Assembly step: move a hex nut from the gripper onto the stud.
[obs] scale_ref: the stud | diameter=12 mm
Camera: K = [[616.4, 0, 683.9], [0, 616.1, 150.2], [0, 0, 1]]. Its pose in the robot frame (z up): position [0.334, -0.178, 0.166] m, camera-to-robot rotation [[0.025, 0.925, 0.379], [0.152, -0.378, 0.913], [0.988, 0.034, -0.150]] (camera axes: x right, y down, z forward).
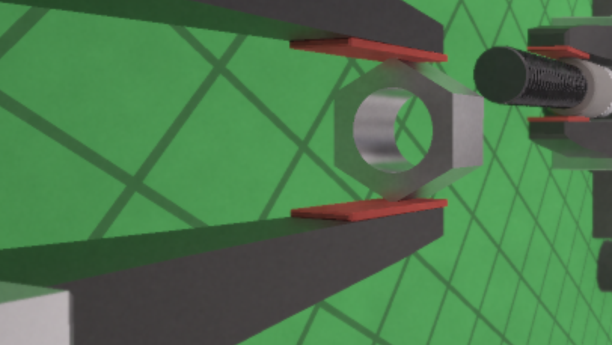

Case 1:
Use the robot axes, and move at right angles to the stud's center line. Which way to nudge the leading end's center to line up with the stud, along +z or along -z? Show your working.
Move down in the image ≈ -11.0 mm, along [0.94, -0.34, -0.05]
Move farther from the camera ≈ -2.5 mm, along [-0.05, -0.01, -1.00]
z: -11.0 × -0.05 + -2.5 × -1.0 = 3.0 mm
Answer: +z

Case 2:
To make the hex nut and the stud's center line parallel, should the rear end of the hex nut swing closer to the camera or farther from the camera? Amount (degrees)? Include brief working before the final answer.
Leading end at (429, 130)
10 mm back along its center line: (393, 130)
If it were straight, that would be at (393, 131)
The difference has a component of 0.7 px farther from the camera
At about 6.21 px/mm, that's 0.7 / 6.21 = 0.1 mm
Its rear end leans asin(0.1 / 10) = 1° that way, so its leading end points closer to the camera
Answer: 1 degree closer

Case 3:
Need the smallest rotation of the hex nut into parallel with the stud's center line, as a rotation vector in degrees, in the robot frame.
[-1, 0, 1]

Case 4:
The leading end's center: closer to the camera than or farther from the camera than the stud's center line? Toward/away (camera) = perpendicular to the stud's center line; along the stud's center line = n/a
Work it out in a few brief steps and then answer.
Leading end at (429, 130), stud at (500, 74)
Gap along the axis ≈ 20.7 mm
Pushed straight on, it lands at (485, 129)
Its miss has a component of 11.8 px farther from the camera
Scale that way ≈ 4.79 px/mm
Offset = 11.8 / 4.79 = 2.5 mm
Answer: Farther

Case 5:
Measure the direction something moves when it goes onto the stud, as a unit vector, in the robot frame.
[0.34, 0.94, -0.02]

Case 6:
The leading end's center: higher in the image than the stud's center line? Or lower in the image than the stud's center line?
Lower

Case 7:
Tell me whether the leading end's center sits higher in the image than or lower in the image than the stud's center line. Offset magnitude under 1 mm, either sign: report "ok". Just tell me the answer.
Lower

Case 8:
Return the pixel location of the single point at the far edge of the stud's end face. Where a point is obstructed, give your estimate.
(472, 72)

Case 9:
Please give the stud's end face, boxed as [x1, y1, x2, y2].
[472, 45, 527, 103]

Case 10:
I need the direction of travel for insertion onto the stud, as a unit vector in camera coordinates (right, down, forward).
[0.13, -0.05, 0.99]

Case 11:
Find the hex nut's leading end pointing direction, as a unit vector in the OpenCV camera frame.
[0.14, -0.03, 0.99]

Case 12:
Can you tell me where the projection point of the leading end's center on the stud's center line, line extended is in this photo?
(447, 65)
